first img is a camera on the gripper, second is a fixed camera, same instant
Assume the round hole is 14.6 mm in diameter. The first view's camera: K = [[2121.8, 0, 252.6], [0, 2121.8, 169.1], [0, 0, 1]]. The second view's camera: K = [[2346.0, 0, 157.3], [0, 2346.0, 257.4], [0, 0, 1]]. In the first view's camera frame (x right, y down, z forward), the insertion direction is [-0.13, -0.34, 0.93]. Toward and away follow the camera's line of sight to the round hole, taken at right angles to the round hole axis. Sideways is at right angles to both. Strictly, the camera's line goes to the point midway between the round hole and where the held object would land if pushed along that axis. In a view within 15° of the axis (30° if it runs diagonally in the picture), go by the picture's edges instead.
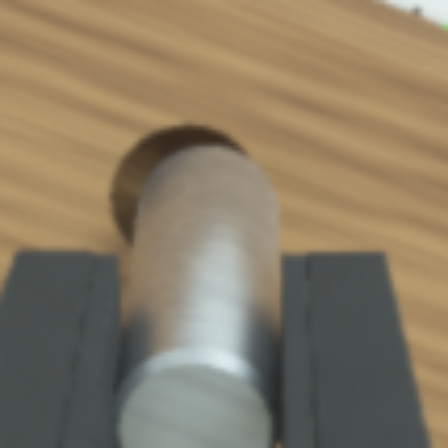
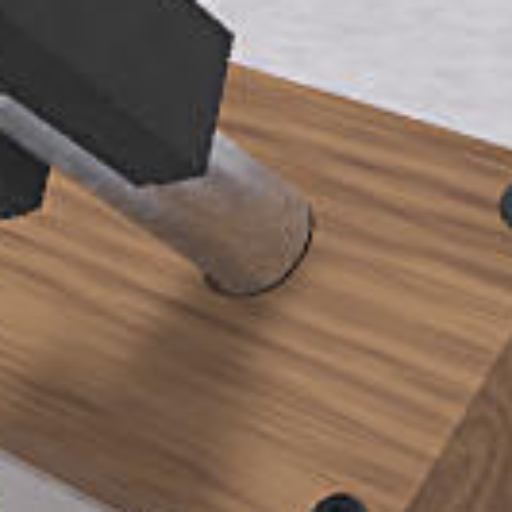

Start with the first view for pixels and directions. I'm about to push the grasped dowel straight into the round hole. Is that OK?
No. Tilt the grasped dowel's tail end 8 degrees to the right, pivoting on its tip. Move the grasped dowel 0.18 cm to the left and 0.15 cm toward the viewer. Then push it straight in.
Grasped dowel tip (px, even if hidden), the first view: (208, 207)
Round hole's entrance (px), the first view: (185, 196)
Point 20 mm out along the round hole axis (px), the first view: (208, 275)
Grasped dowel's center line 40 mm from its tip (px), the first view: (196, 407)
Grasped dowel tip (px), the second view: (266, 242)
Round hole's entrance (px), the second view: (255, 241)
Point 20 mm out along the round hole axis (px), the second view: (163, 148)
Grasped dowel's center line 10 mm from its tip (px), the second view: (210, 202)
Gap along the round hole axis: 0.10 cm
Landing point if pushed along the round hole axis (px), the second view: (270, 247)
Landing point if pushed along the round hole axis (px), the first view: (207, 204)
